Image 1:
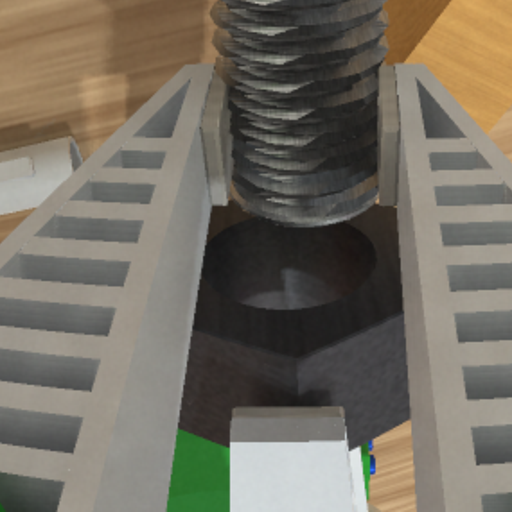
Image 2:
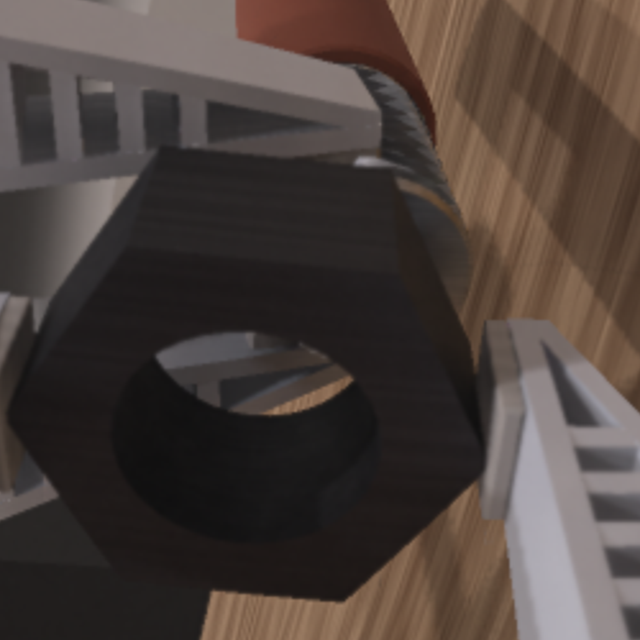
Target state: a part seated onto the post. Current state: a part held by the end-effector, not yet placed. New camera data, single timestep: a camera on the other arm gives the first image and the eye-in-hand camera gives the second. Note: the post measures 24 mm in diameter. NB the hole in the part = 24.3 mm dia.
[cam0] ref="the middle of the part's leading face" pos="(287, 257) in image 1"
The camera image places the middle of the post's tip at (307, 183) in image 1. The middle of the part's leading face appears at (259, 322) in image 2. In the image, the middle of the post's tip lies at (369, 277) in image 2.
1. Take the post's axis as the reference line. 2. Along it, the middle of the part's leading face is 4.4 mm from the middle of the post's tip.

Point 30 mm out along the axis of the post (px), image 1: (314, 329)
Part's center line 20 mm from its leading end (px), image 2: (245, 443)

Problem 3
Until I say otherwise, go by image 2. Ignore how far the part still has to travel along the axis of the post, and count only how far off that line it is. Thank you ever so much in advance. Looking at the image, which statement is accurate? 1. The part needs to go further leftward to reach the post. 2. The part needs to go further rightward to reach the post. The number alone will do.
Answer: 2

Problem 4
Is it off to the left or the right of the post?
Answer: left
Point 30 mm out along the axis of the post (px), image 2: (408, 455)
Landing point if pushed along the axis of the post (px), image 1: (286, 231)
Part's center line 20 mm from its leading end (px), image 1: (294, 364)
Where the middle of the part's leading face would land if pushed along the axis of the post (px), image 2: (258, 300)

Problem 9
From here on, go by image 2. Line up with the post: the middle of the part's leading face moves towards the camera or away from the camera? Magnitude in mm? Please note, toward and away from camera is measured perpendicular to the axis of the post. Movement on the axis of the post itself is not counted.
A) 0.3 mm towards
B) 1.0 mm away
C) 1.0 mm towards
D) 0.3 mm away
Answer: C

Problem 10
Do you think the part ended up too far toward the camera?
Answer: No

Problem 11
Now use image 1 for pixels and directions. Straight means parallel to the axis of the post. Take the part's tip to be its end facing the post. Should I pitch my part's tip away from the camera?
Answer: No.
